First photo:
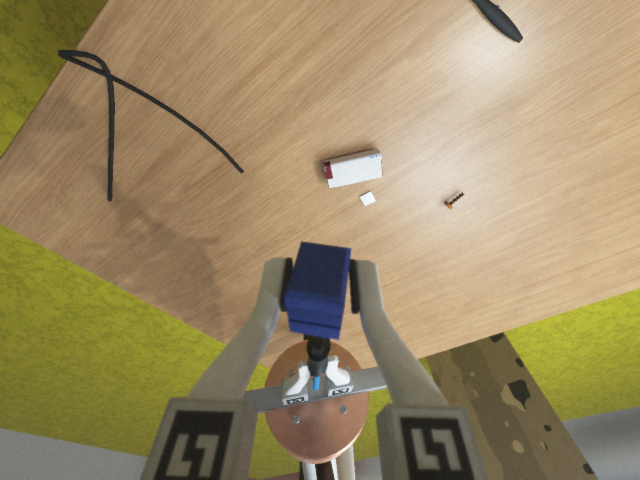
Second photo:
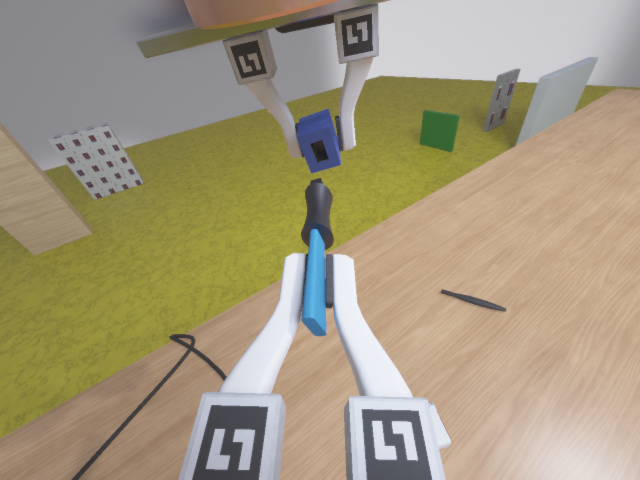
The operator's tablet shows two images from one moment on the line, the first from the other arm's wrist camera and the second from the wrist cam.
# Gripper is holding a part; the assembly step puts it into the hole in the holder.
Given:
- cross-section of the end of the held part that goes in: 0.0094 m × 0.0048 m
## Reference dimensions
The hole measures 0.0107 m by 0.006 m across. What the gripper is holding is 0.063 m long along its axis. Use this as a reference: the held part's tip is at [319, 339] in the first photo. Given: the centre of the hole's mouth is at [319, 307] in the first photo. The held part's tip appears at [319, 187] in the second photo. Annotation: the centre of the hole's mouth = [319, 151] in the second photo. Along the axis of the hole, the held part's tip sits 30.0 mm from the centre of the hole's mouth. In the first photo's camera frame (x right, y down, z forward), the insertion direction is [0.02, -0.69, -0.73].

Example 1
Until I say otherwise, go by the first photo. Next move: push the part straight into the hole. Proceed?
Yes. It's lined up and straight, so guide it straight in.
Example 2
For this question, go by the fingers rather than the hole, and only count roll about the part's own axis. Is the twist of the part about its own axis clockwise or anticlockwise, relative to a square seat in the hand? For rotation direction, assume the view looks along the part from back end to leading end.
anticlockwise
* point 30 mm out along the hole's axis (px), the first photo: [318, 340]
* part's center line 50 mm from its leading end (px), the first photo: [317, 373]
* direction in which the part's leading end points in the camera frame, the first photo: [0.02, -0.68, -0.73]
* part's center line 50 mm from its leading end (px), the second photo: [315, 286]
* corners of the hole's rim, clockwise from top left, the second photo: [310, 144], [321, 140], [328, 159], [317, 162]
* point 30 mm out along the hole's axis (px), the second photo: [318, 186]
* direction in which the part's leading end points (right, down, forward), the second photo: [0.02, -0.74, 0.67]
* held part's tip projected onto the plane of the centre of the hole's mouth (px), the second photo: [320, 152]
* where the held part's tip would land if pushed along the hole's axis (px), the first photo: [320, 306]
